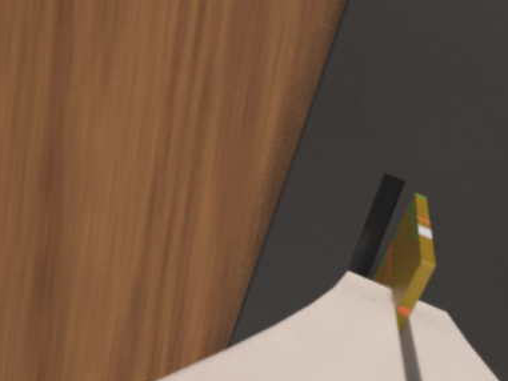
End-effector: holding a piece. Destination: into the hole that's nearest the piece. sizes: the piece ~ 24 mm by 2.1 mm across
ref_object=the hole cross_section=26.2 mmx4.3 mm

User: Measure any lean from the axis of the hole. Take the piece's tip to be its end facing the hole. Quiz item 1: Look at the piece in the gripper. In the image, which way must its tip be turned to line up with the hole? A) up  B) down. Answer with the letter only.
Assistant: B
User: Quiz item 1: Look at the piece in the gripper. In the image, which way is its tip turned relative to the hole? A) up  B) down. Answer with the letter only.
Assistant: A
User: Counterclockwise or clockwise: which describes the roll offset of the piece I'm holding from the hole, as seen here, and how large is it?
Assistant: Clockwise, 3°.
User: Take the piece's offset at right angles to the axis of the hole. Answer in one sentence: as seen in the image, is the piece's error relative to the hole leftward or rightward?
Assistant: Its error is rightward.
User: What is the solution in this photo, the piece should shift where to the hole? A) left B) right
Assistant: A
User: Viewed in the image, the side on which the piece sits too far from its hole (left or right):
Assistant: Right
